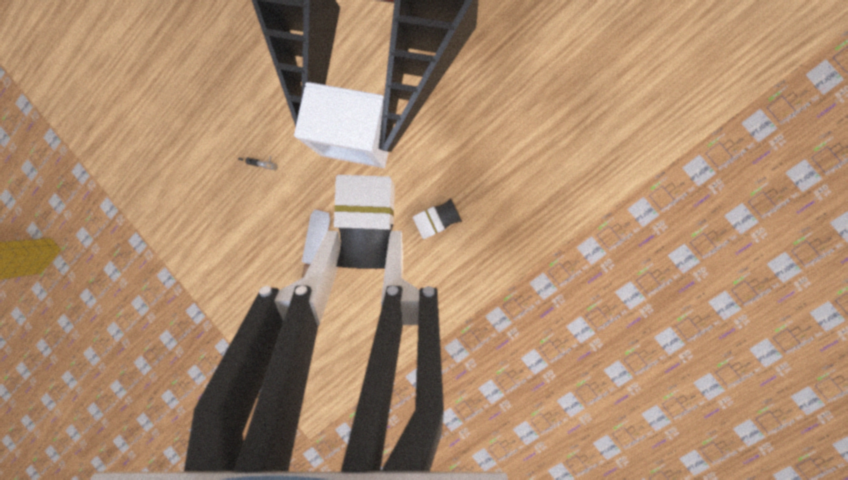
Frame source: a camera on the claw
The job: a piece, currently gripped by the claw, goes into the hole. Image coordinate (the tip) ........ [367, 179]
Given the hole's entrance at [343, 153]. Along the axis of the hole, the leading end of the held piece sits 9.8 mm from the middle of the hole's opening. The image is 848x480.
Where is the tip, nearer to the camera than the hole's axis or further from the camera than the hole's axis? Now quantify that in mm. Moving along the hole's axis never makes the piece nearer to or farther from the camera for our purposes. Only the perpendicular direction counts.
Hard to tell from this view: probably between 5.0 mm nearer and 5.0 mm further. I'd look again from closer, or from another side.
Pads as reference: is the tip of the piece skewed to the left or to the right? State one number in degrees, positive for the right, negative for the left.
2
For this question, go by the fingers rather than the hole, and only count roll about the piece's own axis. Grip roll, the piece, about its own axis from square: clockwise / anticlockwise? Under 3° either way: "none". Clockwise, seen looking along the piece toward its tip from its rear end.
none
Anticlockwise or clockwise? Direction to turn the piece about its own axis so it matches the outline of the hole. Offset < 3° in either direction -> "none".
anticlockwise
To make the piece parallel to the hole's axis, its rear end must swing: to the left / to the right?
left
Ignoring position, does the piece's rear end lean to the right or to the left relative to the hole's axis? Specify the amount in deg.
right, 10°
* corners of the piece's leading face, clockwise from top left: [337, 174], [389, 176], [393, 183], [347, 181]
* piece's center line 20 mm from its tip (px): [365, 216]
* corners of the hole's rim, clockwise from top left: [307, 141], [364, 152], [374, 164], [324, 155]
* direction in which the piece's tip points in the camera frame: [0.04, -1.00, 0.00]
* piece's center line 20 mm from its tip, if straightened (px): [359, 215]
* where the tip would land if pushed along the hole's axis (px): [371, 161]
